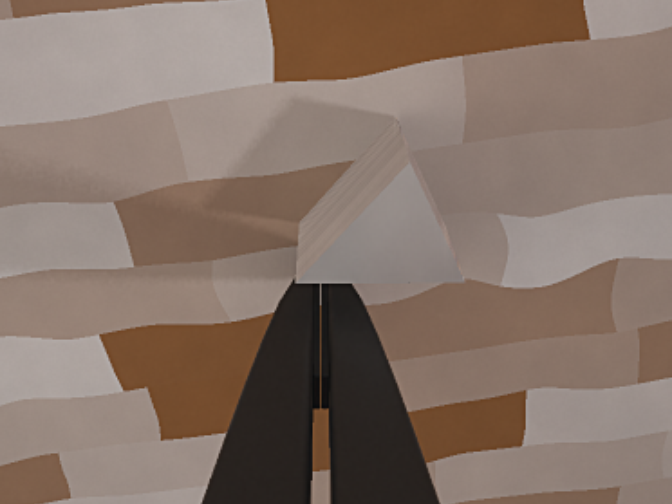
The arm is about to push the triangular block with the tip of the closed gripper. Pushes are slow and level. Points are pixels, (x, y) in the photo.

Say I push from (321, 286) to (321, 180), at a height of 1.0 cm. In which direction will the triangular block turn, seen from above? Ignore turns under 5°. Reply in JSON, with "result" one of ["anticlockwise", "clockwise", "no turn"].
{"result": "clockwise"}
